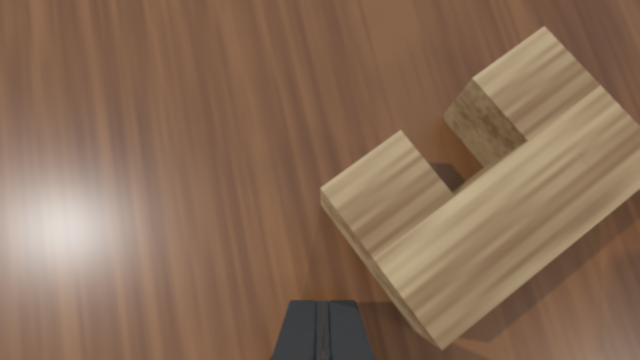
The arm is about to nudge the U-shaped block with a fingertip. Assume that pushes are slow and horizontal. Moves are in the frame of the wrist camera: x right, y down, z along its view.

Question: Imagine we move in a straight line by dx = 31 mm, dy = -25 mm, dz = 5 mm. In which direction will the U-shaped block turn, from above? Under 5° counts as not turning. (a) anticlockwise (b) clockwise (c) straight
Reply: c

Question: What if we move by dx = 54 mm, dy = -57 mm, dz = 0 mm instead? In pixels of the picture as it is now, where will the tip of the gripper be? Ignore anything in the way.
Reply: (508, 127)
